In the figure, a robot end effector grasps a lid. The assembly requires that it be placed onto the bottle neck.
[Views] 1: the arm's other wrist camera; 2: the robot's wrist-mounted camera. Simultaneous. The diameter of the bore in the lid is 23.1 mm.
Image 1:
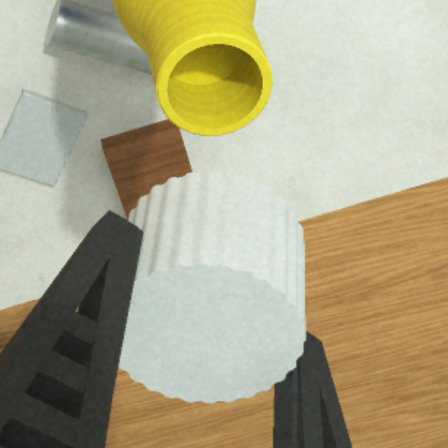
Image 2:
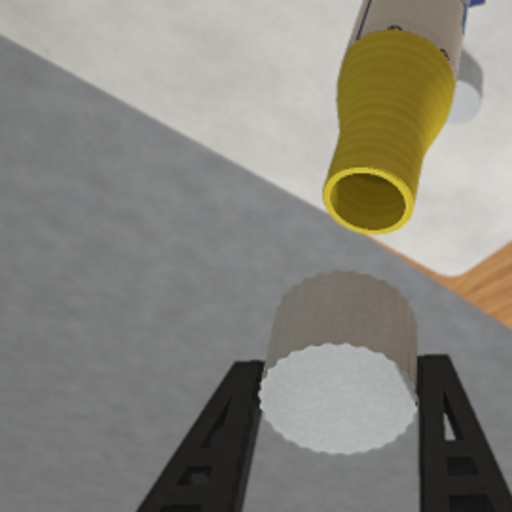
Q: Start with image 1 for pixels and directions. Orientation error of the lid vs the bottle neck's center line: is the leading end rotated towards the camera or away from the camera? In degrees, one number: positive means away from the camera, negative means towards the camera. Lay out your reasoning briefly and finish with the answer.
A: Leading end at (215,242)
10 mm back along its center line: (210,288)
If it were straight, that would be at (225,285)
The difference has a component of 0.0 px away from the camera
At about 5.22 px/mm, that's 0.0 / 5.22 = 0.0 mm
Its back end leans asin(0.0 / 10) = 0° that way
Answer: 0

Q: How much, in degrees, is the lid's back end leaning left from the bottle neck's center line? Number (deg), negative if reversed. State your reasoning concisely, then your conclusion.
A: Leading end at (215,242)
10 mm back along its center line: (210,288)
If it were straight, that would be at (225,285)
The difference has a component of 15.6 px left
At about 7.01 px/mm, that's 15.6 / 7.01 = 2.2 mm
Its back end leans asin(2.2 / 10) = 13° that way, so its leading end points right
Answer: 13

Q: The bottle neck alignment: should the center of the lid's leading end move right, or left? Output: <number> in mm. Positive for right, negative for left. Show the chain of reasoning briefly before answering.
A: Leading end at (215,242), bottle neck at (215,87)
Gap along the axis ≈ 42.4 mm
Pushed straight on, it lands at (179,102)
Its miss has a component of 38.6 px left
Scale that way ≈ 5.42 px/mm
Offset = 38.6 / 5.42 = 7.1 mm
Answer: 7.1

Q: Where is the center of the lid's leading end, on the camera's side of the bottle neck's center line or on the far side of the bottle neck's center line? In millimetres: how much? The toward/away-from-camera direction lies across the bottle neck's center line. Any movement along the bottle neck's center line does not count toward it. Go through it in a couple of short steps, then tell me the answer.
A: Image 1: leading end at (215,242), bottle neck at (215,87)
Image 2: leading end at (346,327), bottle neck at (367,202)
Let g be the gap along the axis, d the offset away from image 1's camera, and s the offset to the right in image 1
s ≈ -7.1 mm
In image 1 it looks 22.3 mm out along the axis: 0.51 g + 0.86 d + 0.03 s = 22.3
In image 2 it looks 24.0 mm out along the axis: 0.69 g - 0.28 d + 0.67 s = 24.0
Solving: g = 42.2 mm, d = 1.2 mm
Answer: 1.2 mm to the far side
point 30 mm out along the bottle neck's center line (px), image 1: (244,178)
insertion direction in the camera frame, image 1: [-0.25, -0.56, 0.79]
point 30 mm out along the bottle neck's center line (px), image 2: (343,299)
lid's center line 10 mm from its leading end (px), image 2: (342,363)
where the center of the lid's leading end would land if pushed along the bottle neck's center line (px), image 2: (380,182)
